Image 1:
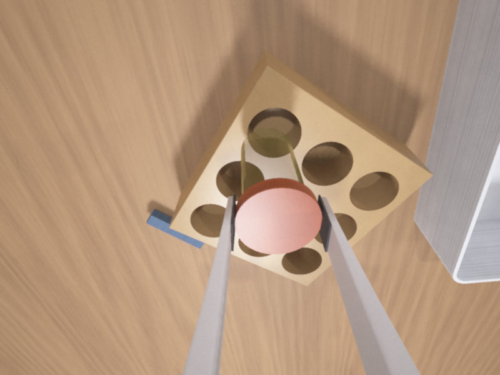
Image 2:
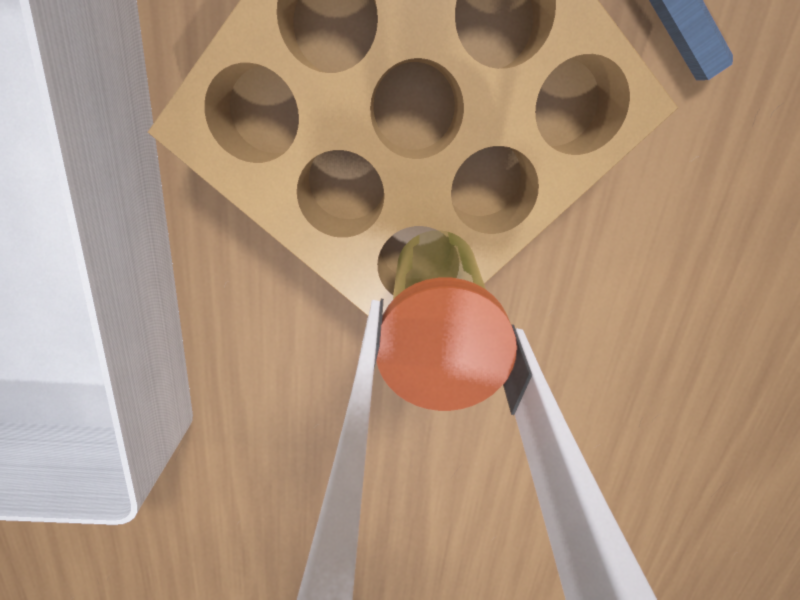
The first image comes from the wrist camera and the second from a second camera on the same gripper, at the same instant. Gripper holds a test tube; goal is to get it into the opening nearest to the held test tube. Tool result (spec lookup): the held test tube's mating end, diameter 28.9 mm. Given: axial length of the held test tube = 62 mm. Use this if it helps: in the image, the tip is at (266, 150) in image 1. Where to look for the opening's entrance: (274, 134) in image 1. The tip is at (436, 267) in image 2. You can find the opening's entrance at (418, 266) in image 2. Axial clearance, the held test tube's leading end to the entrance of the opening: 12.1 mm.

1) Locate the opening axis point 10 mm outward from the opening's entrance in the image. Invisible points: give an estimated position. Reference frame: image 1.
(275, 141)
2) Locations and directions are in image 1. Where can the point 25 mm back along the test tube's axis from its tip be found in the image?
(270, 174)
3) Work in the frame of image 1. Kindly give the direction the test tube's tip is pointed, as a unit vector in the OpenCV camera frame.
[-0.03, -0.57, 0.82]
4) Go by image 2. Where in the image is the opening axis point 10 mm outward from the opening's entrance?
(419, 275)
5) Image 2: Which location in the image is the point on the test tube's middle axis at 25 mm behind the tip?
(439, 294)
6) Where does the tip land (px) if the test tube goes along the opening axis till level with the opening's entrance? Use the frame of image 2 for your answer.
(433, 257)
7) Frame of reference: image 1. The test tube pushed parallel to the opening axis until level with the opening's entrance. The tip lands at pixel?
(265, 141)
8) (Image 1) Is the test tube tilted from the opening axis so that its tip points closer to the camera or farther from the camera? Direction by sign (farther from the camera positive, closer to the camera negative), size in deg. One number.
0
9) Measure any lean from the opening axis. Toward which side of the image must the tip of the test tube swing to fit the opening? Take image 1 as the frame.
Right
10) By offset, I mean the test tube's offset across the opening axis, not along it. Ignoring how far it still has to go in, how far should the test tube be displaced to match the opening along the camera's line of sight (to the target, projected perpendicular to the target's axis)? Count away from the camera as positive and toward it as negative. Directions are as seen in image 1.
-4.2 mm
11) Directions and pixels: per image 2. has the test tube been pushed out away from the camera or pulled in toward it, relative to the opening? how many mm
pulled in toward the camera, 2.5 mm
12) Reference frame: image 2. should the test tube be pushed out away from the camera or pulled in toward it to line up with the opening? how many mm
pushed out away from the camera, 2.5 mm
